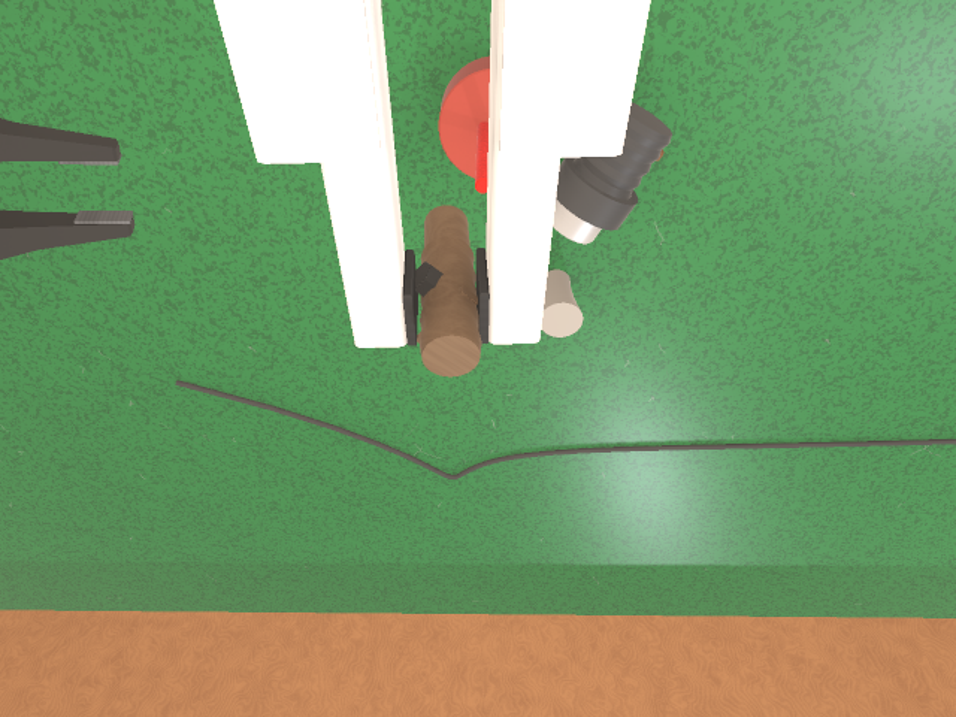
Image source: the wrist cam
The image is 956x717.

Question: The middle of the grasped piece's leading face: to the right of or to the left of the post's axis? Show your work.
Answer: Leading end at (446, 223), post at (482, 186)
Gap along the axis ≈ 28.9 mm
Pushed straight on, it lands at (450, 182)
Its miss has a component of 32.4 px to the left
Scale that way ≈ 2.91 px/mm
Offset = 32.4 / 2.91 = 11.1 mm
=> Left
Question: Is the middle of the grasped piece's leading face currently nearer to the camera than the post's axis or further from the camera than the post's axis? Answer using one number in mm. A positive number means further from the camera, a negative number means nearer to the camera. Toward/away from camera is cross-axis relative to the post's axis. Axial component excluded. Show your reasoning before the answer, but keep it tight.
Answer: Leading end at (446, 223), post at (482, 186)
Gap along the axis ≈ 28.9 mm
Pushed straight on, it lands at (450, 182)
Its miss has a component of 1.7 px nearer to the camera
Scale that way ≈ 2.72 px/mm
Offset = 1.7 / 2.72 = 0.6 mm
=> -0.6
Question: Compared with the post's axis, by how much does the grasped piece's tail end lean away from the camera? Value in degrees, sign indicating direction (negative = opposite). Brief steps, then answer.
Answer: If it were straight, the grasped piece would be seen about 29° from end-on
It's seen about 33° from end-on
Its tail end leans 33 - 29 = 4° further from the camera, so its leading end points nearer to the camera
=> +4
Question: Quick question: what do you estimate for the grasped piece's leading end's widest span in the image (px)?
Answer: 44 px
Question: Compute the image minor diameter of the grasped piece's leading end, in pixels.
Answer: 37 px
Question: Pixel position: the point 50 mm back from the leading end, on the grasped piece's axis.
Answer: (450, 334)
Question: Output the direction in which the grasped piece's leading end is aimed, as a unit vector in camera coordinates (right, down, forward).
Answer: [-0.04, -0.70, 0.71]
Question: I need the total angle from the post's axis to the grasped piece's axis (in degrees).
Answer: 6°
